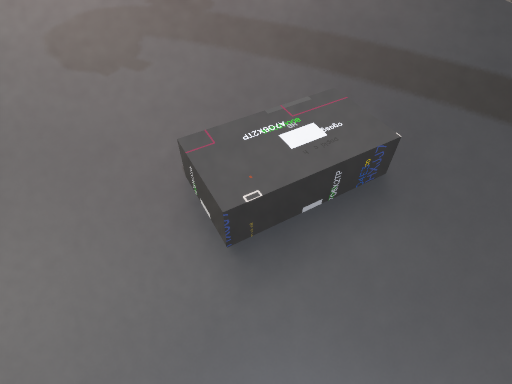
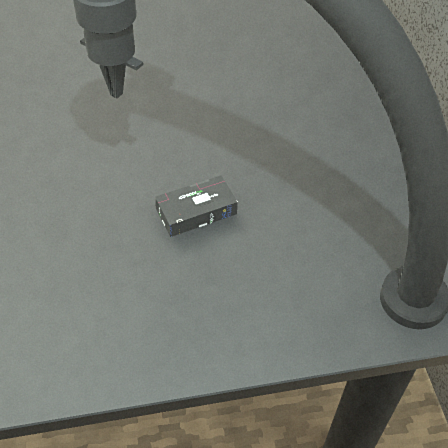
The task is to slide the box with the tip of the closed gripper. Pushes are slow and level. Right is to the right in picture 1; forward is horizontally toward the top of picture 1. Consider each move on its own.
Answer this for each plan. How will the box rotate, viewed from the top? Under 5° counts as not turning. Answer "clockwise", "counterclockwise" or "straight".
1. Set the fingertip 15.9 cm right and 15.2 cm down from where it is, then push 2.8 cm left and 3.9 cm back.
straight
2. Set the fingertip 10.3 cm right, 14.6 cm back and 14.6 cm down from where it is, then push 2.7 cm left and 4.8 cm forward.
clockwise
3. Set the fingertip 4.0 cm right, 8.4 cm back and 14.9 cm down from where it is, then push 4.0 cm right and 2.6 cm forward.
clockwise
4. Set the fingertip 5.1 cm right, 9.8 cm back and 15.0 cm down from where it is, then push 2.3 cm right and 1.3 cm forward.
straight
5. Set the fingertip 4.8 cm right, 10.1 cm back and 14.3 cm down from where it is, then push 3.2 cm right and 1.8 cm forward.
straight
